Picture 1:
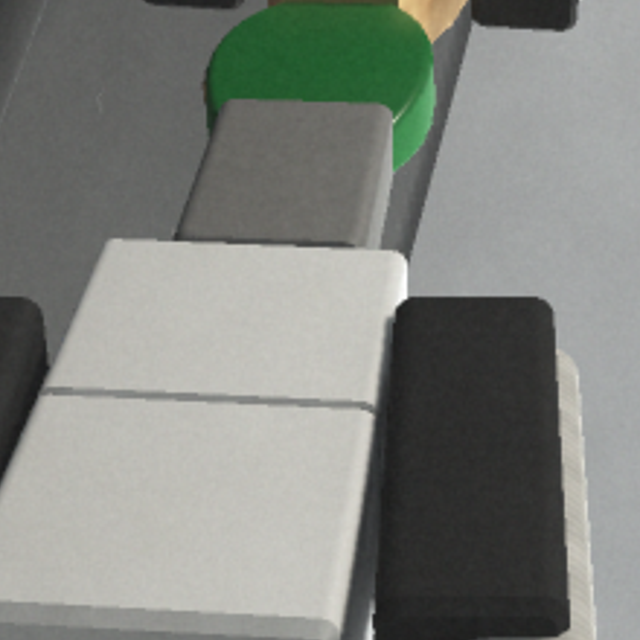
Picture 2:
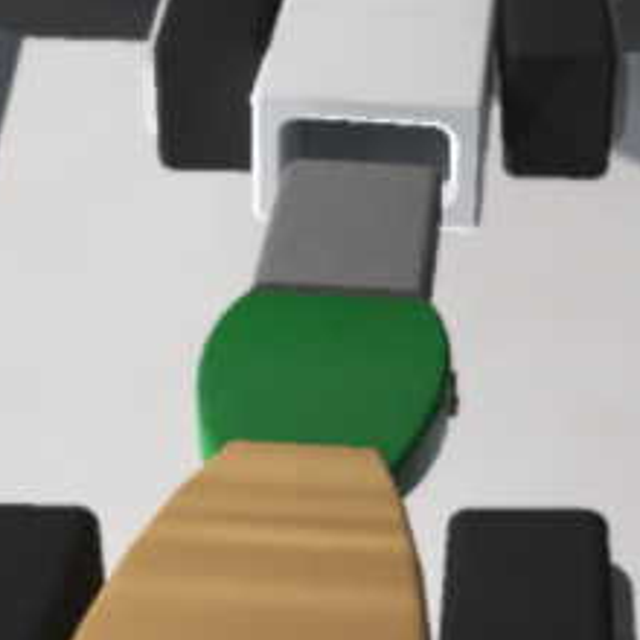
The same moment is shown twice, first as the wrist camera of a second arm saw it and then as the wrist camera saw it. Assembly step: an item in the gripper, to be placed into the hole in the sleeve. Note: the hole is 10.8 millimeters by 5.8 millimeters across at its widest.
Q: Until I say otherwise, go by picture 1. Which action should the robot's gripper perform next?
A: It's lined up and straight, so push it straight in.
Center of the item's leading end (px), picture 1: [269, 278]
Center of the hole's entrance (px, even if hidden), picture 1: [258, 324]
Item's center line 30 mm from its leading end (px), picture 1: [344, 3]
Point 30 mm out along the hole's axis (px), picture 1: [342, 30]
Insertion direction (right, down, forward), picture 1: [-0.07, 0.40, -0.91]
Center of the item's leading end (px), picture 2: [362, 195]
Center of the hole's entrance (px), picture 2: [367, 163]
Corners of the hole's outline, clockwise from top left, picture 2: [284, 119], [451, 129], [448, 206], [284, 196]
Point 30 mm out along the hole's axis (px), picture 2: [301, 474]
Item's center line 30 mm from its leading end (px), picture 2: [298, 528]
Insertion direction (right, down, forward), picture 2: [0.04, -0.44, 0.90]
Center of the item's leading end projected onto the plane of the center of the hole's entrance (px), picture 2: [369, 163]
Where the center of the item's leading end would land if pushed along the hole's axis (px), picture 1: [256, 324]
